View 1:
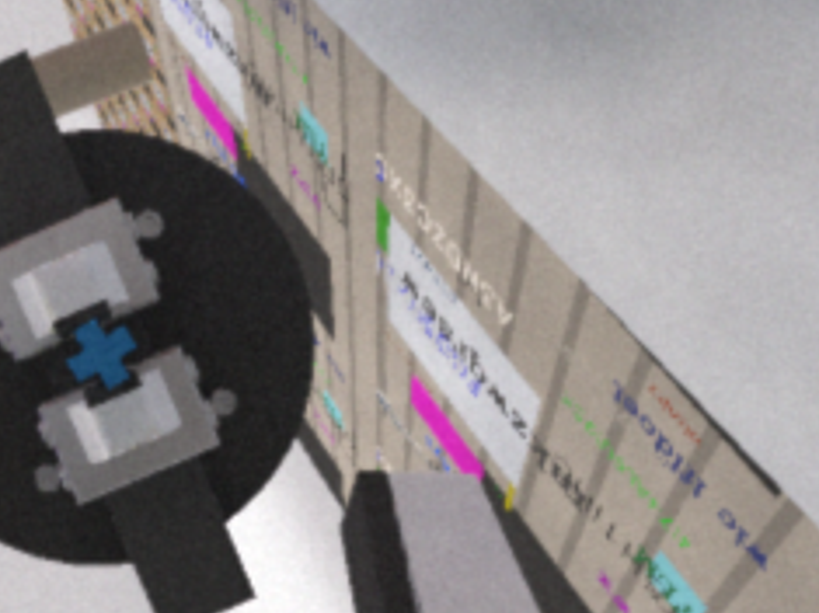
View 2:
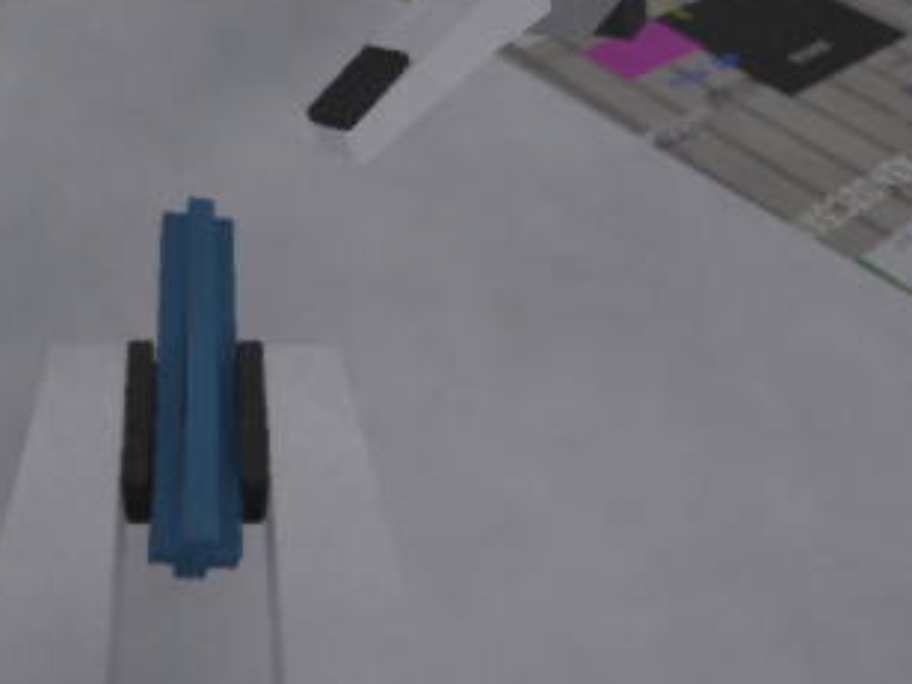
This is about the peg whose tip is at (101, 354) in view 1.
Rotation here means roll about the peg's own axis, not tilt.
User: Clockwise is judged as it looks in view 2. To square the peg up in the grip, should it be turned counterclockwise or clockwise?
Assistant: counterclockwise
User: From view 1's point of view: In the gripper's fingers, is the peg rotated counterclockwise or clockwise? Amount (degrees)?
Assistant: counterclockwise, 8°
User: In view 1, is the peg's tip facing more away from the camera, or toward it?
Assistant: toward
